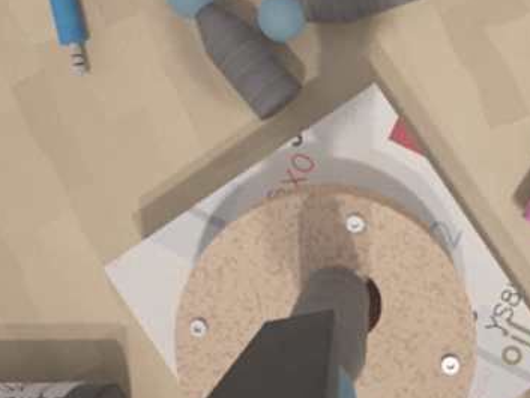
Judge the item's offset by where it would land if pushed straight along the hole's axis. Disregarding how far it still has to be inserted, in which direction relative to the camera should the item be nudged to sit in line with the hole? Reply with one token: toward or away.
away
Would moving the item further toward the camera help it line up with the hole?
No
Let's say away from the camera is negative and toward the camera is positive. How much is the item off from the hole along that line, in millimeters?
+1.1 mm
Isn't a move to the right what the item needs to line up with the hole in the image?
Yes
